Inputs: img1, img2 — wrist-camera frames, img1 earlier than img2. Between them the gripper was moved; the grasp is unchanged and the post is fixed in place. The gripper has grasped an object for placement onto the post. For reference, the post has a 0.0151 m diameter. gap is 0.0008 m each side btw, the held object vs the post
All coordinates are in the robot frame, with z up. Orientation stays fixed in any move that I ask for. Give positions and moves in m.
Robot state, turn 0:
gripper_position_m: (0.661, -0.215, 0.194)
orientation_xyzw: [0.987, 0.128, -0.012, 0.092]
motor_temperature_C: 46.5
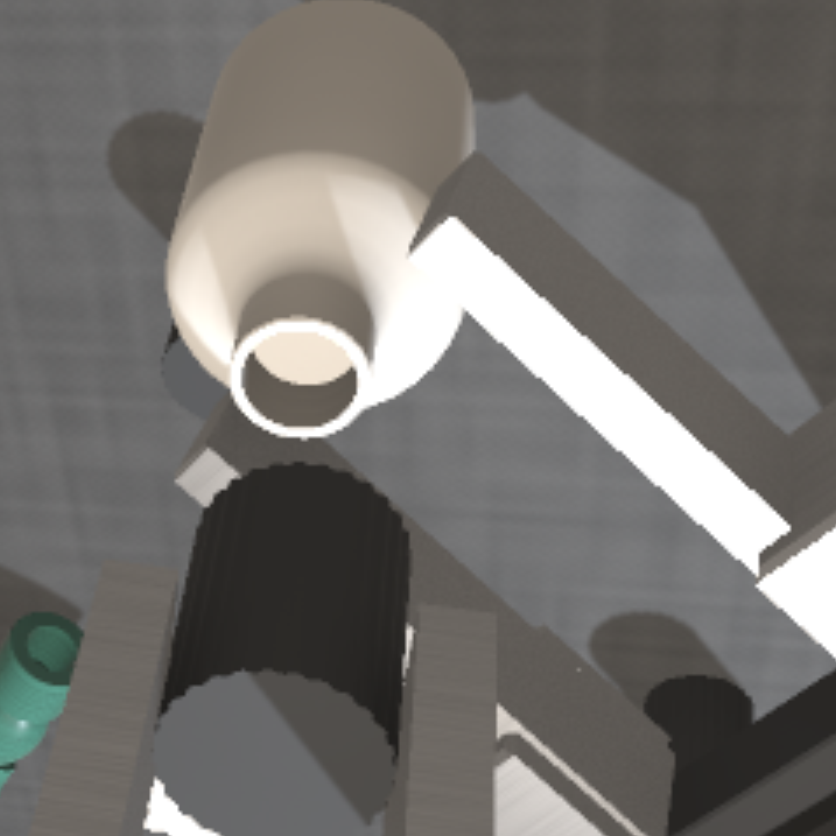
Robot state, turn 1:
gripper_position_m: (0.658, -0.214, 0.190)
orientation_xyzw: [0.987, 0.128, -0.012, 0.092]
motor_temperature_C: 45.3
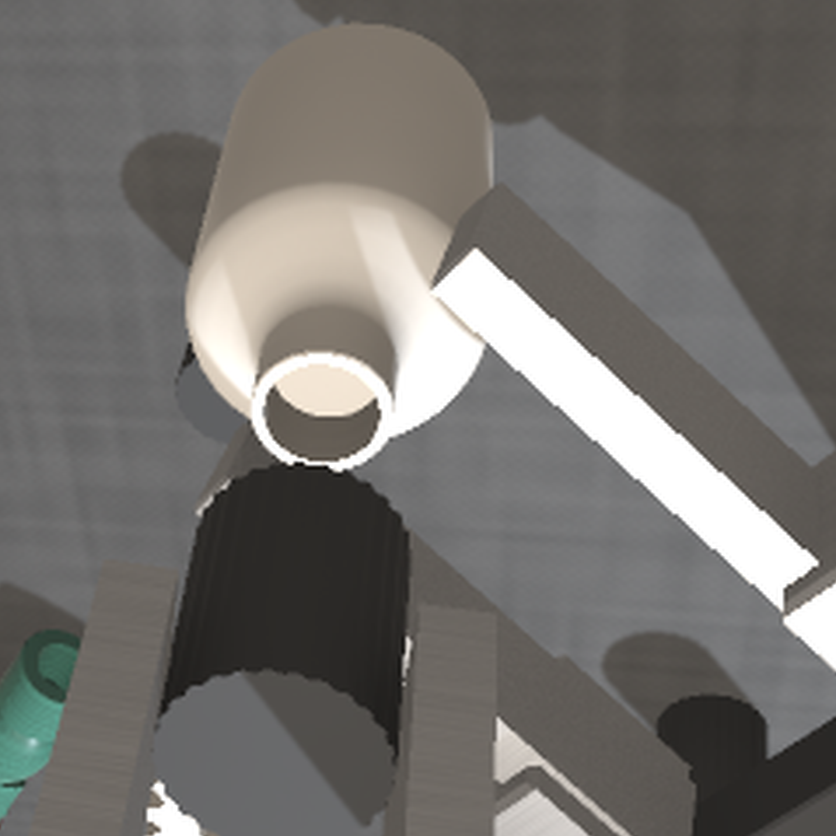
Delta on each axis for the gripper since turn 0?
(-0.003, 0.001, -0.004)
